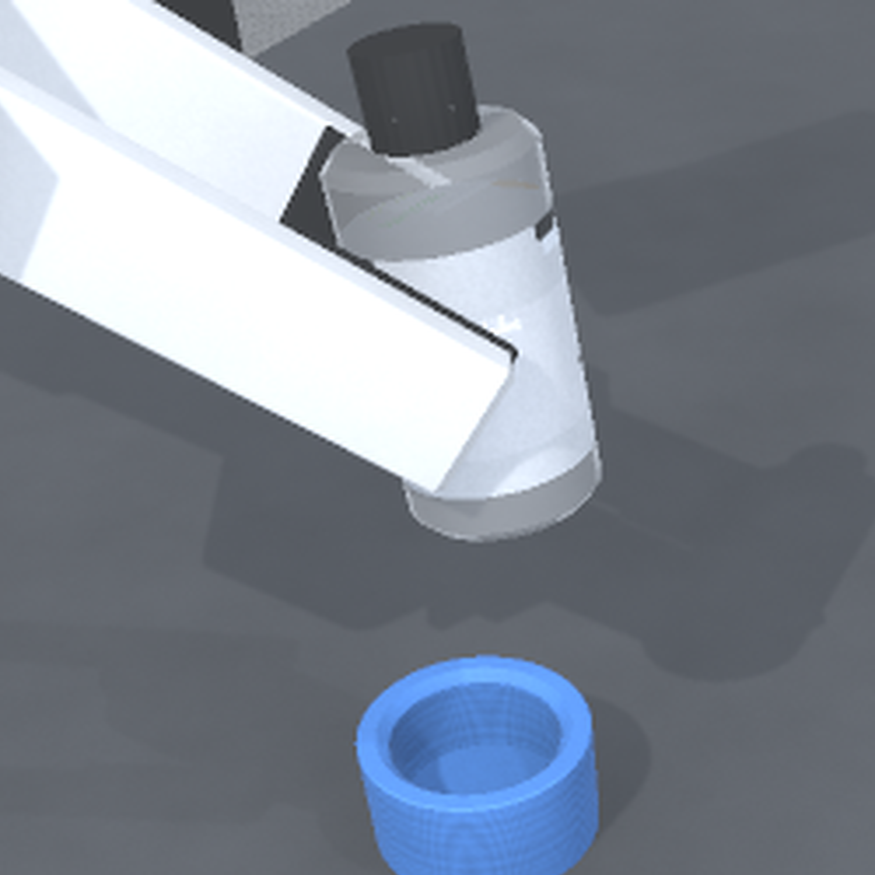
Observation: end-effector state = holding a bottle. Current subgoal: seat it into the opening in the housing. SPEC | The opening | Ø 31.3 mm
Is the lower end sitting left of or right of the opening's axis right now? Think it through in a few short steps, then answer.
Lower end at (507,497), opening at (473,728)
Gap along the axis ≈ 50.4 mm
Pushed straight in, it lands at (537,743)
Its miss has a component of 60.6 px right
Scale that way ≈ 5.59 px/mm
Offset = 60.6 / 5.59 = 10.8 mm
Answer: right
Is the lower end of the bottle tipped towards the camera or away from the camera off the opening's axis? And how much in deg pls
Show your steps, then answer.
If it were straight, the bottle would be seen about 58° from end-on
It's seen about 64° from end-on
Its tail end leans 64 - 58 = 6° away from the camera, so its lower end points towards the camera
Answer: 6° towards
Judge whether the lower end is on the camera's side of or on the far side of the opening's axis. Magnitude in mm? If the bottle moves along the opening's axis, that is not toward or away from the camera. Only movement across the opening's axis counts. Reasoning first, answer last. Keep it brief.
Lower end at (507,497), opening at (473,728)
Gap along the axis ≈ 50.4 mm
Pushed straight in, it lands at (537,743)
Its miss has a component of 22.5 px towards the camera
Scale that way ≈ 3.63 px/mm
Offset = 22.5 / 3.63 = 6.2 mm
Answer: 6.2 mm to the camera's side
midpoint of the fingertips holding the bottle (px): (481,354)
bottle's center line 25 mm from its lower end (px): (472,341)
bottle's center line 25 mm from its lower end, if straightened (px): (489,347)
